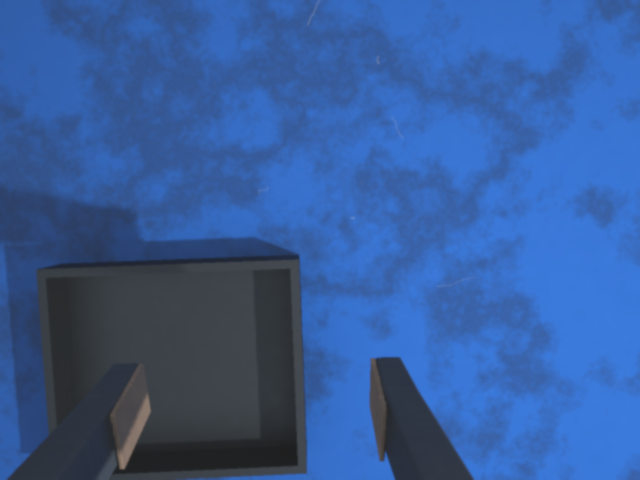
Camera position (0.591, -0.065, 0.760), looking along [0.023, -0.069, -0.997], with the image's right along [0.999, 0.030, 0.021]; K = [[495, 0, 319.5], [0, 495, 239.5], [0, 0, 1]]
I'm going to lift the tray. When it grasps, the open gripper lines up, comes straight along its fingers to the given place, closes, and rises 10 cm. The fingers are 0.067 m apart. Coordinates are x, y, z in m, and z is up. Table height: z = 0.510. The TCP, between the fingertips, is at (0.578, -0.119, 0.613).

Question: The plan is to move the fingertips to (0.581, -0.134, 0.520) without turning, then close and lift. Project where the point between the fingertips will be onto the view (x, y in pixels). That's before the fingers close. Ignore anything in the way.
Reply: (285, 344)

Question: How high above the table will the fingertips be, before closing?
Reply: 0.010 m

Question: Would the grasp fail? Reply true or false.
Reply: false
